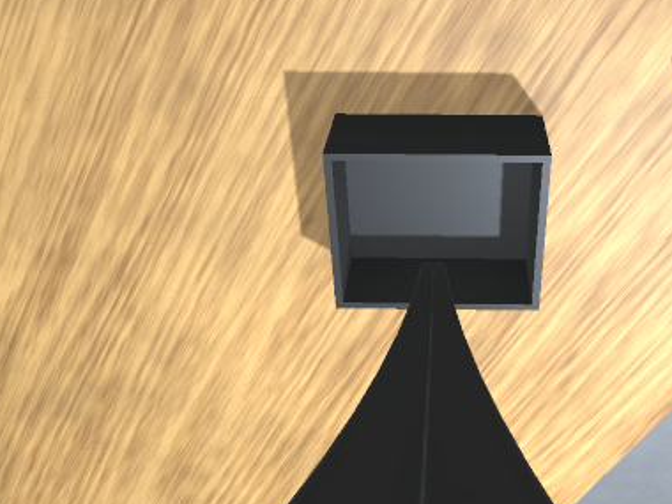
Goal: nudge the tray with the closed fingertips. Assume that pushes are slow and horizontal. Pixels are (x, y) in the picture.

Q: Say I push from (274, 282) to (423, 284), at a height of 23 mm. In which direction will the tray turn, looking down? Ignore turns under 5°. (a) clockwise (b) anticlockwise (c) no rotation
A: b
